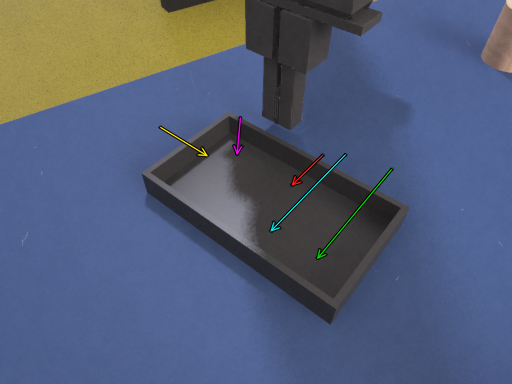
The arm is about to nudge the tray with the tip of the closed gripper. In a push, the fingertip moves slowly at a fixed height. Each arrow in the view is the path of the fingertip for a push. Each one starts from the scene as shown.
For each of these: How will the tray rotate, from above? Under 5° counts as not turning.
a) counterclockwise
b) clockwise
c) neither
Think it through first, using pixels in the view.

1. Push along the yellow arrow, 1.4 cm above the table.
Center of mass: (270, 203)
Path: (160, 127) to (206, 155)
The line of the push goes through the center of mass.
That leaves almost no lever to turn it.
Answer: c

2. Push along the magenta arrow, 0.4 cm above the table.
Center of mass: (270, 203)
Path: (240, 117) to (237, 153)
Looking along the push, its line passes 2.5 cm right of the center of mass.
Pushing on the right turns it counterclockwise.
Answer: a
